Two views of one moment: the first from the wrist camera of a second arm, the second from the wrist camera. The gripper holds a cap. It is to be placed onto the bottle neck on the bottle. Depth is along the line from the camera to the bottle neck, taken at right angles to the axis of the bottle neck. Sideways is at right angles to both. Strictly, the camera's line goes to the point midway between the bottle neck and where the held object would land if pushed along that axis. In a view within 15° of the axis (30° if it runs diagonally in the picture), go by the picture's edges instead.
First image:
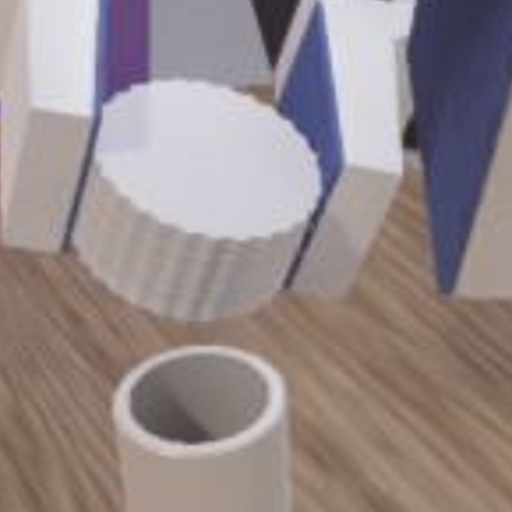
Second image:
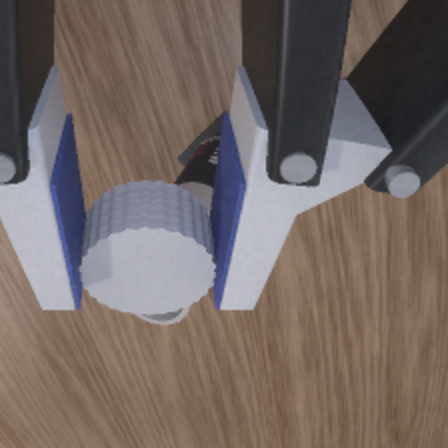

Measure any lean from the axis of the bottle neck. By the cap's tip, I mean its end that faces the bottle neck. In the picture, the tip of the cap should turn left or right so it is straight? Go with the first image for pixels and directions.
right
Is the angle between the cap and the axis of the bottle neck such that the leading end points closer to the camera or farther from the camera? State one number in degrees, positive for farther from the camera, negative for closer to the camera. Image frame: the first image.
13
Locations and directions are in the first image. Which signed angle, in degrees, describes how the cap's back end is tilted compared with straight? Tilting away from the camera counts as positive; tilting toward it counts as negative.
-13°
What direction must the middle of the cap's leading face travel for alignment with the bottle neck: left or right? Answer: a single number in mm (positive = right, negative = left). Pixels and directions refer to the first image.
0.3
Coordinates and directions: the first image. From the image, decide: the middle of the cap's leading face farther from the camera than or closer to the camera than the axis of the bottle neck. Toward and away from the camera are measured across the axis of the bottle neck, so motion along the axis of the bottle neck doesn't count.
farther
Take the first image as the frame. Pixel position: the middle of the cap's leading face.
(180, 237)
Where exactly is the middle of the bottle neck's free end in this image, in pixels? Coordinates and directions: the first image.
(199, 397)
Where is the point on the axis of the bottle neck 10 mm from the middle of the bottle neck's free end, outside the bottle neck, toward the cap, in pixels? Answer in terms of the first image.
(191, 317)
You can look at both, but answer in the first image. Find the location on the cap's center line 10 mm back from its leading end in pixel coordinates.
(202, 172)
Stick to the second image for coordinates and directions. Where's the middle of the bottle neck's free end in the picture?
(154, 298)
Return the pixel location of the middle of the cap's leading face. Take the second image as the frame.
(147, 228)
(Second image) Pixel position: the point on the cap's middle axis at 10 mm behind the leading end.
(147, 265)
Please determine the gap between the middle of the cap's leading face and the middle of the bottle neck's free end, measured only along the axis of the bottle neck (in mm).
4.7
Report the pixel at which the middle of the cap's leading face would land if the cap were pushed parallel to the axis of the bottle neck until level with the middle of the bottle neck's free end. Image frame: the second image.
(154, 216)
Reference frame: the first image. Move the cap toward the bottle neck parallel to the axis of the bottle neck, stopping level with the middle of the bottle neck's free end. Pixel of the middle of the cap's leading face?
(183, 272)
